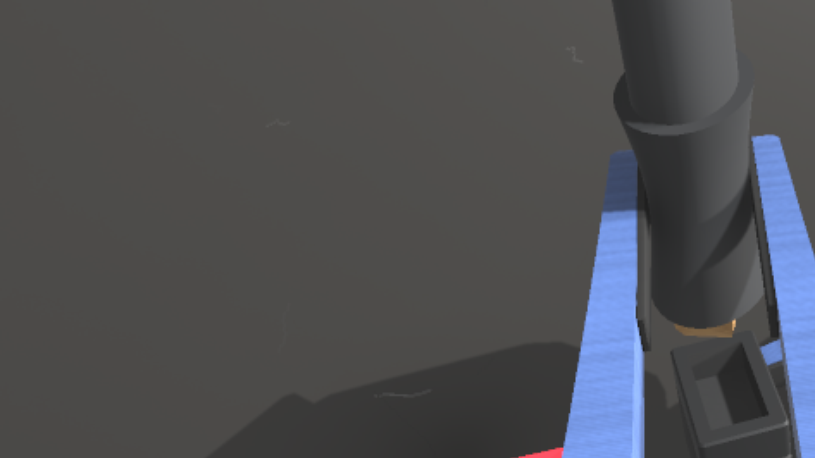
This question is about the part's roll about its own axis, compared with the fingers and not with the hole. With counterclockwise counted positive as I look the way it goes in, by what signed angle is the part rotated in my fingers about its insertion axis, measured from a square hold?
-12.7°
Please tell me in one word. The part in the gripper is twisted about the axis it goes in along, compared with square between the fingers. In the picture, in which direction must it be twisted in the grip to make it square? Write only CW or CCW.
CCW
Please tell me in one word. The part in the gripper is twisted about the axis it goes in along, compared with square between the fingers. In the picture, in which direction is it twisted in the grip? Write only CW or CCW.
CW
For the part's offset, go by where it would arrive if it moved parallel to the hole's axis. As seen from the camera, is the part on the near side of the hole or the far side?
far
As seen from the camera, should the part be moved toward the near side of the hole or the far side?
near
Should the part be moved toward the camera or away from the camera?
toward the camera
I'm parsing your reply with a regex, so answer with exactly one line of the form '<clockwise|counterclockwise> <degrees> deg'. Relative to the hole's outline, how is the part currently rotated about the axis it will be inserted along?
clockwise 23.1 deg
